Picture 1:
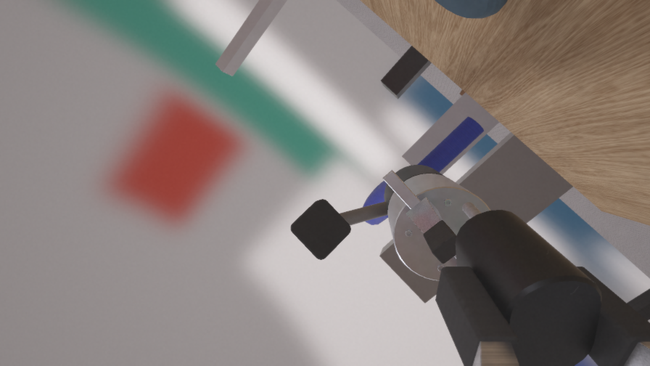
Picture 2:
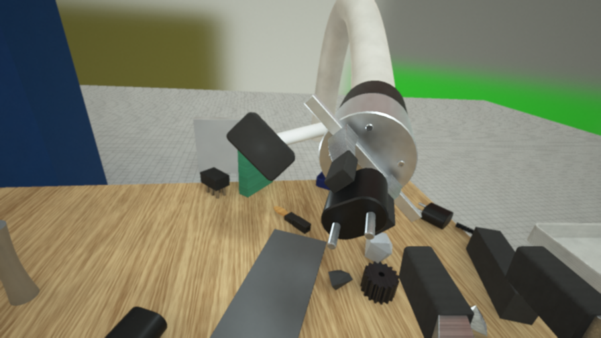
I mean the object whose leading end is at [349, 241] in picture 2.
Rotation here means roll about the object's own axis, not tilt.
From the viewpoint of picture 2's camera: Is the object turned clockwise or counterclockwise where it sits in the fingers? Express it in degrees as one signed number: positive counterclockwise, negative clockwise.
-13.6
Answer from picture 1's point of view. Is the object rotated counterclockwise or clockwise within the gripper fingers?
counterclockwise
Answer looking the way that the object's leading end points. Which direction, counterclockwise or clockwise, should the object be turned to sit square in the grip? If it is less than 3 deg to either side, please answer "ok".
clockwise
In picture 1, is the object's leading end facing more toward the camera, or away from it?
away
